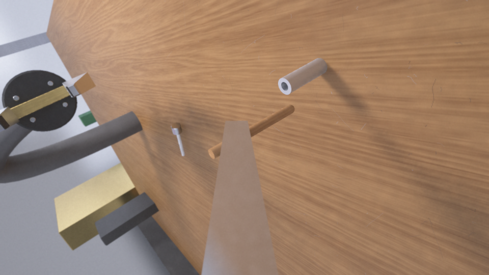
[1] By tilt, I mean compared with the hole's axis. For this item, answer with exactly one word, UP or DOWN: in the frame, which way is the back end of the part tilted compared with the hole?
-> UP
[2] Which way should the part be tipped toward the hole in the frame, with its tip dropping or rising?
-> rising
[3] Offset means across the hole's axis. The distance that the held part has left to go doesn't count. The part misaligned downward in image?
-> Yes
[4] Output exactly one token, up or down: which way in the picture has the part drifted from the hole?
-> down
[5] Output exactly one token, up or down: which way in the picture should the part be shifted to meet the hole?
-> up
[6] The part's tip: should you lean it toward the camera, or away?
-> toward
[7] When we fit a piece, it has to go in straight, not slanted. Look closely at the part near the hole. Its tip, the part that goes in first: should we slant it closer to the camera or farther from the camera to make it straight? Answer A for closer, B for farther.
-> A
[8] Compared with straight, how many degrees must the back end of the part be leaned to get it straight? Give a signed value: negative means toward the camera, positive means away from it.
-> +3°
